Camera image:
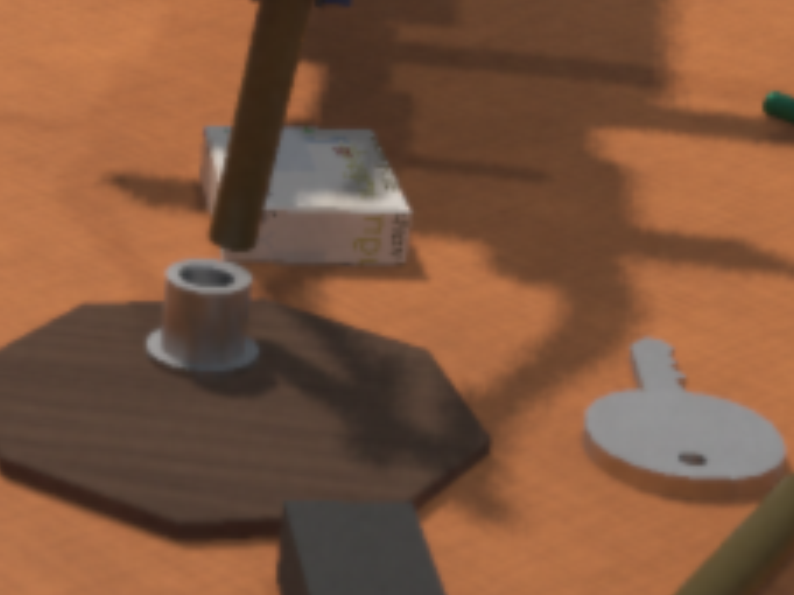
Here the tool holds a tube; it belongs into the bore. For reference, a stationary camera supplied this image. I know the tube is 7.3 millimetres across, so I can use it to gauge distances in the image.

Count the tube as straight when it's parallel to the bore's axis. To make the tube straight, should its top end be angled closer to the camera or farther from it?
It should be angled farther from the camera.
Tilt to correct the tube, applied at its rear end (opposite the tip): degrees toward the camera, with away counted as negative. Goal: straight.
-5°
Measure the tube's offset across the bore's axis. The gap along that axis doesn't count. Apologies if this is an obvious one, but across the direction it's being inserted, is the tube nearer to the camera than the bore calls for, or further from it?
further
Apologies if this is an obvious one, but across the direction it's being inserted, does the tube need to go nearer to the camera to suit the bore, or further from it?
nearer
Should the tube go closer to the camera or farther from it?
Closer
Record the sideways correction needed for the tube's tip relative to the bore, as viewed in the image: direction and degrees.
Right, 7°
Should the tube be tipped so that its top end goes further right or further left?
left
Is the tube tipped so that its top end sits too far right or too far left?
right
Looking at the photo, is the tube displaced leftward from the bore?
No
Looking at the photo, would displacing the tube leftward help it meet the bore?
Yes
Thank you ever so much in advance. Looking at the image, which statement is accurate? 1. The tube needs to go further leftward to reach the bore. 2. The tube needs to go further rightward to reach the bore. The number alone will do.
1
